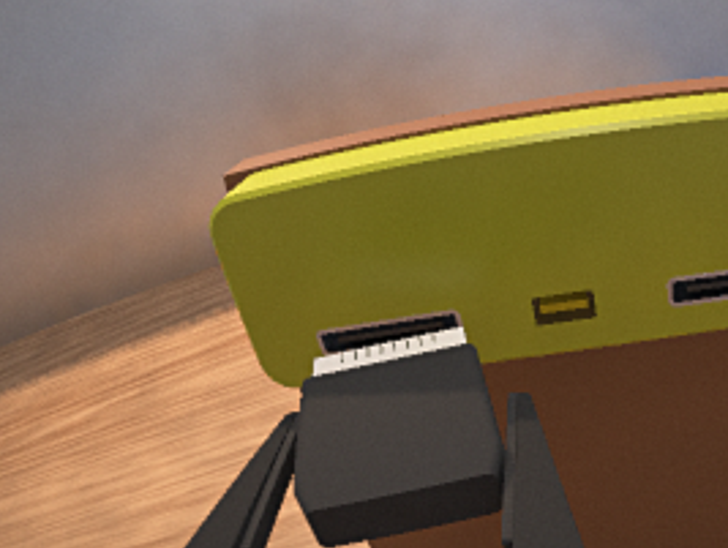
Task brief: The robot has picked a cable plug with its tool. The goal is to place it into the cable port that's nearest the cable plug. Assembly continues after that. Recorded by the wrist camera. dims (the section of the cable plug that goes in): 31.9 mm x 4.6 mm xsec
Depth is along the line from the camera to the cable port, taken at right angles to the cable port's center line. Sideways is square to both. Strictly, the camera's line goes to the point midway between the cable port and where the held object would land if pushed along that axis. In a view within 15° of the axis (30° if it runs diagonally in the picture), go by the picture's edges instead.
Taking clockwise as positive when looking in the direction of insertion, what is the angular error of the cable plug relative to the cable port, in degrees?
3°
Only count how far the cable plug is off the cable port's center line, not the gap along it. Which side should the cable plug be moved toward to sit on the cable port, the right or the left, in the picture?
left
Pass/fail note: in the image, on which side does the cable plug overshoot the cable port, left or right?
Right
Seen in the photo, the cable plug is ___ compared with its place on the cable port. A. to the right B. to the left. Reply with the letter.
A
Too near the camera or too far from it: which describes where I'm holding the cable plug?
Too near the camera.
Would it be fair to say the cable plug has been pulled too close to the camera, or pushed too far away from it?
pulled
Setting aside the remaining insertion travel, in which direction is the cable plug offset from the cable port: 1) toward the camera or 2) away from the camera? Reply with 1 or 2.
1
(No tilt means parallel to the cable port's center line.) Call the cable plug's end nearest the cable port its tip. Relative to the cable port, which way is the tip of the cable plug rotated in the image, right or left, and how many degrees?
Left, 12 degrees
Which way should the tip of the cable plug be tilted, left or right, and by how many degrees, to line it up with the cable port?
Right, 12 degrees
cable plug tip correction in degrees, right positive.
12
